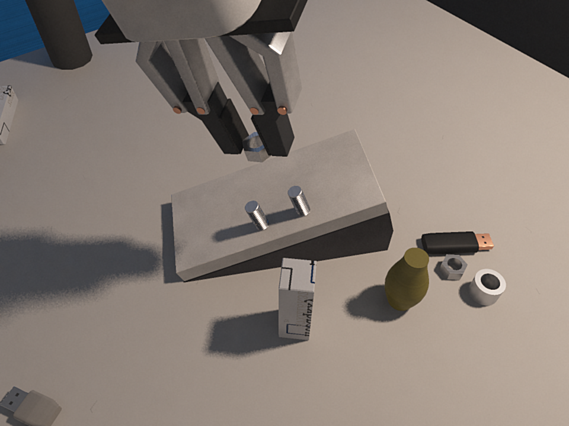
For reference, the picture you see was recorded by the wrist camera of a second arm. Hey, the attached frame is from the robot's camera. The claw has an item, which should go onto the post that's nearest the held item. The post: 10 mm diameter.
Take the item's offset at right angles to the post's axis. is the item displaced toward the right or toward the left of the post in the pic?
toward the left
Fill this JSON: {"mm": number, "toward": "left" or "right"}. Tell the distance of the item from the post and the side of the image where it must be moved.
{"mm": 9, "toward": "right"}
